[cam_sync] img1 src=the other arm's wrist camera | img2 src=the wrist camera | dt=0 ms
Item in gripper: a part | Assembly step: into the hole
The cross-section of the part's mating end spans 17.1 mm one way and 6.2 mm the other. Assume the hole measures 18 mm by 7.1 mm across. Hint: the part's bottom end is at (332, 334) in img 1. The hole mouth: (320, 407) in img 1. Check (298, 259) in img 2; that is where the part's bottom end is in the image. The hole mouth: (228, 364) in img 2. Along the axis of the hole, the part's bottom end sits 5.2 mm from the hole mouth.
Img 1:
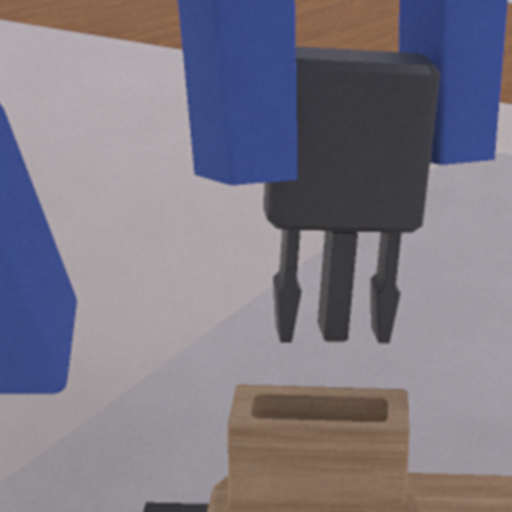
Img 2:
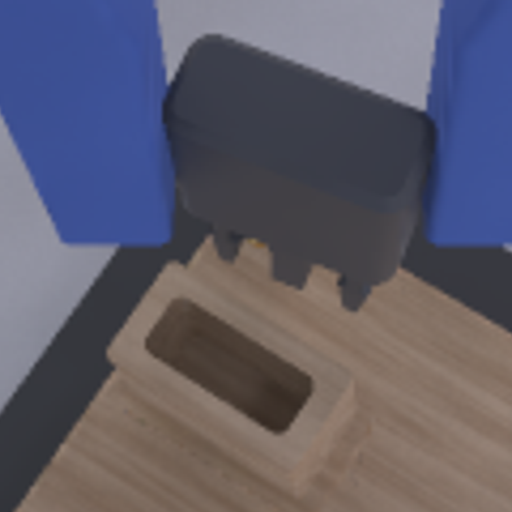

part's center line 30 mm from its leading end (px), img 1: (350, 125)
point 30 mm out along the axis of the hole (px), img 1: (324, 192)
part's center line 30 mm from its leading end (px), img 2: (298, 158)
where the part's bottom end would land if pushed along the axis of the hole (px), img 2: (301, 274)
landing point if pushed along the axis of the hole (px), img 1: (331, 367)

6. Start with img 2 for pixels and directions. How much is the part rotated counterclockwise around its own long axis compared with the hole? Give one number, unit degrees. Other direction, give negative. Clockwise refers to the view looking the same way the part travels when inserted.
11

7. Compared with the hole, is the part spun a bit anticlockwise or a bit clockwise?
anticlockwise

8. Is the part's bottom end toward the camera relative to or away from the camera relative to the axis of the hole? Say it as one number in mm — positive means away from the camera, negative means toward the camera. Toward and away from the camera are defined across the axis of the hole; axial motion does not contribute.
7.0

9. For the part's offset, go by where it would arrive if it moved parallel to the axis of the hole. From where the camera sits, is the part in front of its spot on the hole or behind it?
behind

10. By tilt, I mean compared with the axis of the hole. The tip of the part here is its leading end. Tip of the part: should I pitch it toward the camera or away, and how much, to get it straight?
Toward, 2°

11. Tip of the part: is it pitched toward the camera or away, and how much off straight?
Away, 2°

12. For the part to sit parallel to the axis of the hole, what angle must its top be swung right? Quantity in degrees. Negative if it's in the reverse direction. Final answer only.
-3

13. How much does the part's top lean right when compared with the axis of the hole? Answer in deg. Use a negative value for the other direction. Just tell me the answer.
3

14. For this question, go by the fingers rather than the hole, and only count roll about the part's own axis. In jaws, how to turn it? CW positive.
-22°
